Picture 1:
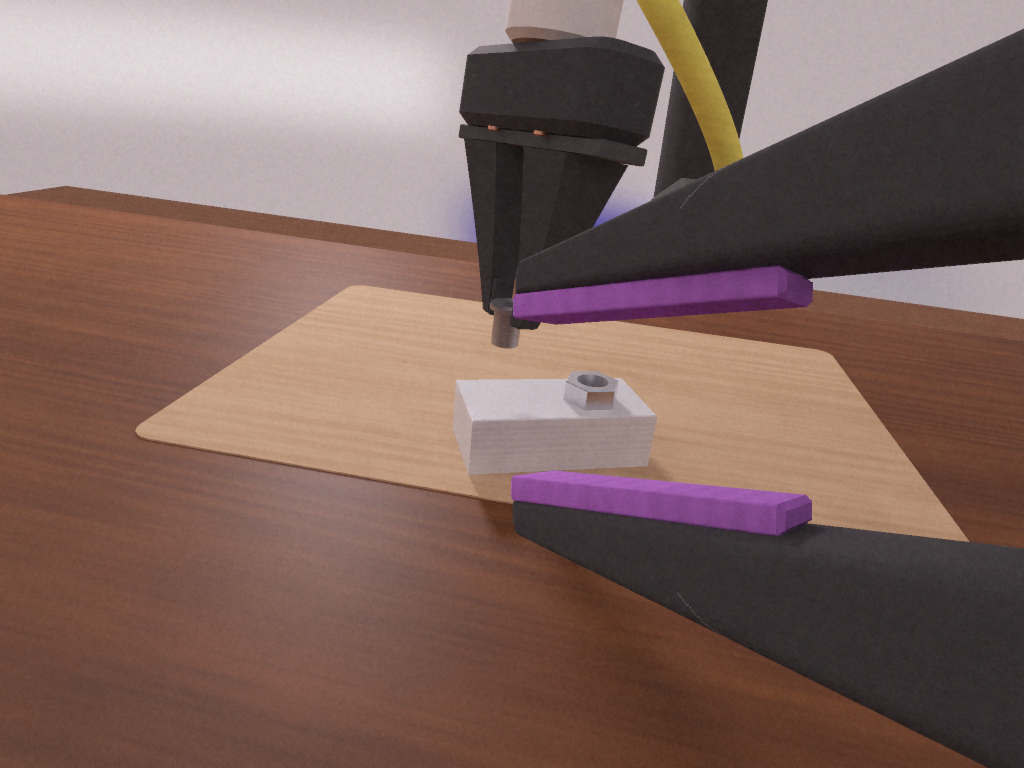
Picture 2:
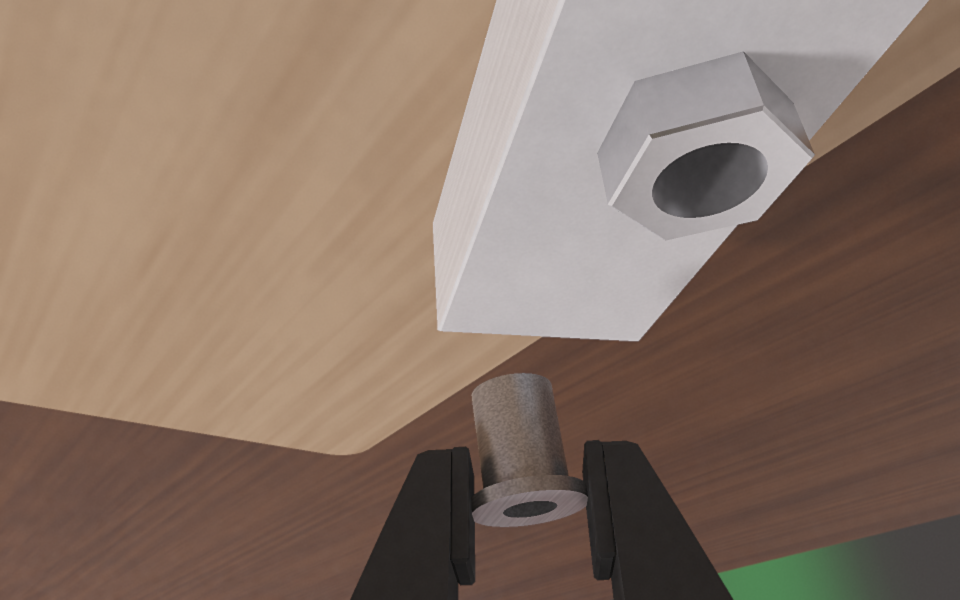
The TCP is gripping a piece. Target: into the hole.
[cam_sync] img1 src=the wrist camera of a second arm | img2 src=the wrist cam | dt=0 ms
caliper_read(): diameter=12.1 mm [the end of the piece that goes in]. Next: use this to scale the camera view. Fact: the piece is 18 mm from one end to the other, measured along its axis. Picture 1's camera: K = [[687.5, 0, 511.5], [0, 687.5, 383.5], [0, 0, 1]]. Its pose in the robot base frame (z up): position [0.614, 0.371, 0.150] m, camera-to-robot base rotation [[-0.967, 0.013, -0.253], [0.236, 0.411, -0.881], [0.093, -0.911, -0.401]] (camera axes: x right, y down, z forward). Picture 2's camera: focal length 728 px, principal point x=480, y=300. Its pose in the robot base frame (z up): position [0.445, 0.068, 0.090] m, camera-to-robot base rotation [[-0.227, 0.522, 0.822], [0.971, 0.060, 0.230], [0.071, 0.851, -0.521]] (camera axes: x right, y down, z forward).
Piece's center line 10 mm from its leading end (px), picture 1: x=507, y=321
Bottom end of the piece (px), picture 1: x=504, y=342
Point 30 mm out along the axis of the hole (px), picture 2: x=779, y=412
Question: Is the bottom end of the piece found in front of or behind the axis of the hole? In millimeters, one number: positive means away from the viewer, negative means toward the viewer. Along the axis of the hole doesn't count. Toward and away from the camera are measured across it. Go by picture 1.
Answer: 3
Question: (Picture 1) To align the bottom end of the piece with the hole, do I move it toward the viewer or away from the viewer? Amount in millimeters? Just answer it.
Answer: Toward, 3 mm
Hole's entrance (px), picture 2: x=709, y=182
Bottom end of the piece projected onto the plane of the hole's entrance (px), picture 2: x=505, y=325
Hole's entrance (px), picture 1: x=592, y=380
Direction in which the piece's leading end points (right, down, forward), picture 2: [-0.12, -0.84, 0.53]
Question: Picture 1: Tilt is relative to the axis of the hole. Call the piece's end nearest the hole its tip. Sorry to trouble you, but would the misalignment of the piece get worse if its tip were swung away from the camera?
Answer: Yes
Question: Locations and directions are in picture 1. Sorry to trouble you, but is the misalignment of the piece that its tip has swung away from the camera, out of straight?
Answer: Yes
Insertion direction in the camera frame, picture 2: [-0.07, -0.85, 0.52]
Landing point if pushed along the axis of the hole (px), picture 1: x=502, y=366
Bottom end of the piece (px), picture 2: x=511, y=391
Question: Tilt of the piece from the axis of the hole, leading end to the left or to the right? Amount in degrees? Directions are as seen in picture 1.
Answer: Left, 2°
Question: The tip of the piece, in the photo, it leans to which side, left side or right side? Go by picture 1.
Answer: left
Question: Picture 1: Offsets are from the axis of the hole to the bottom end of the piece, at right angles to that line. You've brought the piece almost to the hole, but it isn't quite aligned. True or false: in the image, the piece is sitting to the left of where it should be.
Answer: True
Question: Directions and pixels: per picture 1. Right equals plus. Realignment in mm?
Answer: 40 mm
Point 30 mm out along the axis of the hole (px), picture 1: x=602, y=315
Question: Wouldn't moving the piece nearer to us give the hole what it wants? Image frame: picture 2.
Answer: Yes
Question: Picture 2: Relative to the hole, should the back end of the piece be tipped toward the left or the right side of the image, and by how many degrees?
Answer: Toward the left side, 3 degrees
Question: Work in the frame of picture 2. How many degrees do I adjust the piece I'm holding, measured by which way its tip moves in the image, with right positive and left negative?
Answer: 3°
